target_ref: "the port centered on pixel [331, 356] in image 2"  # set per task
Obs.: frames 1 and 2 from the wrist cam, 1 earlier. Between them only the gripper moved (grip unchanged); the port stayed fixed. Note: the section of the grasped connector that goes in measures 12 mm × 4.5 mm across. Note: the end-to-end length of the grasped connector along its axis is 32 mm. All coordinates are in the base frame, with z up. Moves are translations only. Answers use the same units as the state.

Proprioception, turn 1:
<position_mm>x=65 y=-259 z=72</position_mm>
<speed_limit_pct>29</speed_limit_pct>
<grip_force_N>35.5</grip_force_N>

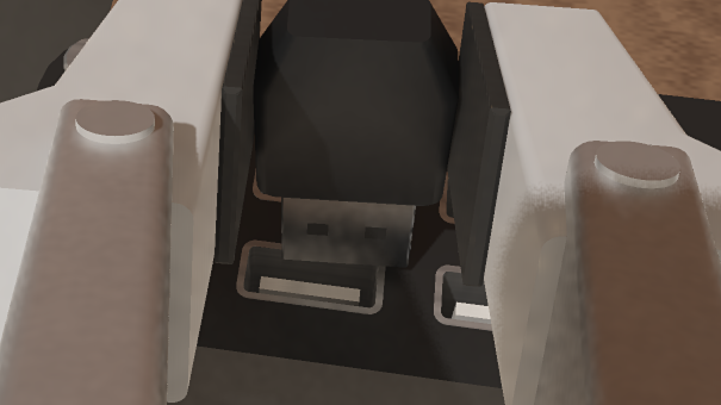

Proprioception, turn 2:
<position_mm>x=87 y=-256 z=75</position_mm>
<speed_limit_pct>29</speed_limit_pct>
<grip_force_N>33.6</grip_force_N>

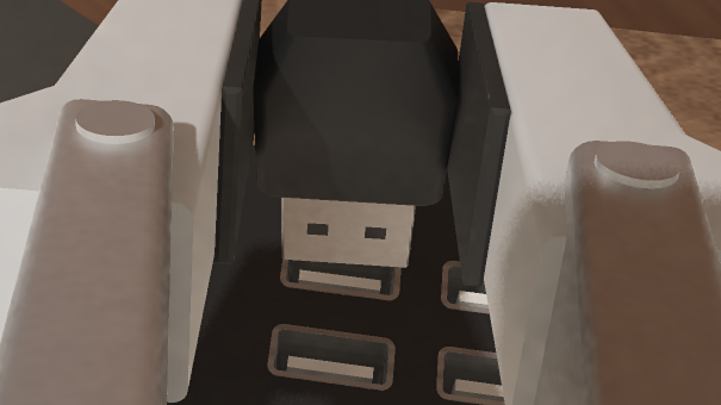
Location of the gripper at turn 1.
x=65 y=-259 z=72

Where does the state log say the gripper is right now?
x=87 y=-256 z=75
